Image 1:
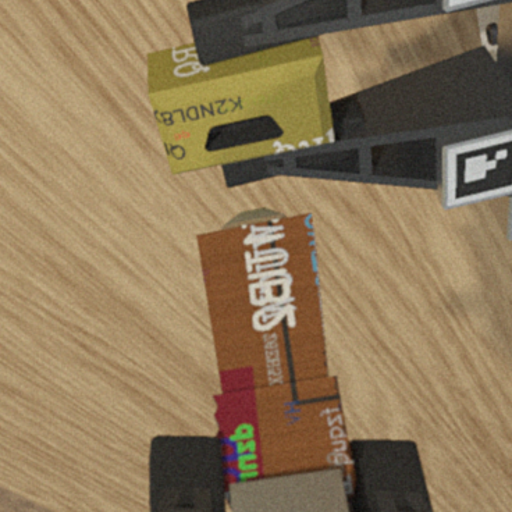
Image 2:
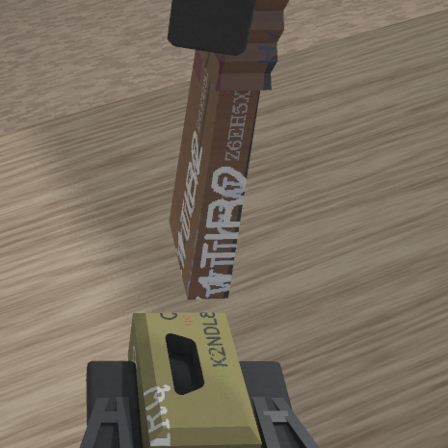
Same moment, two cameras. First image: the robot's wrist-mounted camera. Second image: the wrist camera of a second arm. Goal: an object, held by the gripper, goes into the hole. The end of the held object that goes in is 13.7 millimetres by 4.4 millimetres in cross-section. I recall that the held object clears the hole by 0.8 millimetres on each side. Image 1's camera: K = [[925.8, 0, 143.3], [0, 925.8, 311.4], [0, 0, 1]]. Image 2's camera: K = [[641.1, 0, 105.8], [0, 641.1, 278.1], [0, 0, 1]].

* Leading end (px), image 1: (253, 213)
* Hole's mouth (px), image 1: (242, 132)
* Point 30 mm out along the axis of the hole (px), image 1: (256, 241)
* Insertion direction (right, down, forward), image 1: [-0.01, -0.74, 0.67]
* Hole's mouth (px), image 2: (184, 362)
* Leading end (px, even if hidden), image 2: (192, 282)
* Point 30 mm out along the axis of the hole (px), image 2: (211, 243)
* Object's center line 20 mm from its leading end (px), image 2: (207, 185)
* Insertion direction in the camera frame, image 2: [-0.06, 0.73, 0.68]
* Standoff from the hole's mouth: 21 mm
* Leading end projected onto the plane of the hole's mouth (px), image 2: (176, 362)
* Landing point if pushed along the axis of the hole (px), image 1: (243, 139)

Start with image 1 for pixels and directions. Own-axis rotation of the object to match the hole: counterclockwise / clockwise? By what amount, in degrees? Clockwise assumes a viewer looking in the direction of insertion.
0°

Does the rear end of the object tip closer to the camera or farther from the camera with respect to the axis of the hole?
Farther

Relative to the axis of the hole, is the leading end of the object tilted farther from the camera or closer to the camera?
Closer

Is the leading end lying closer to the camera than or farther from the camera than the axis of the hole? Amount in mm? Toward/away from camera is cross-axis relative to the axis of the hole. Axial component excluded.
2 mm farther

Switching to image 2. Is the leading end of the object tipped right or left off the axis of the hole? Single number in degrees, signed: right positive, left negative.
2
